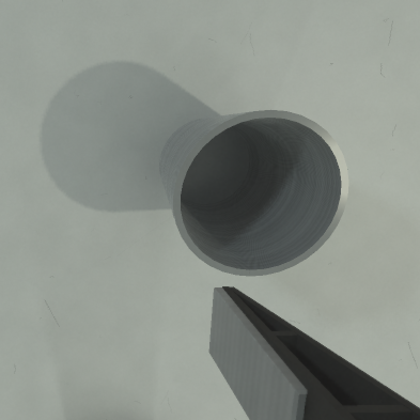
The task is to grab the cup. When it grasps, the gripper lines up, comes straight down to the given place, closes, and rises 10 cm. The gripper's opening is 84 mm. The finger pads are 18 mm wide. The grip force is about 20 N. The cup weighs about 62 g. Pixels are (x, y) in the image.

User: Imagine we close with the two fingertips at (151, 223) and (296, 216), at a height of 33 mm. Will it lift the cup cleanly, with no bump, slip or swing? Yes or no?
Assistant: Yes
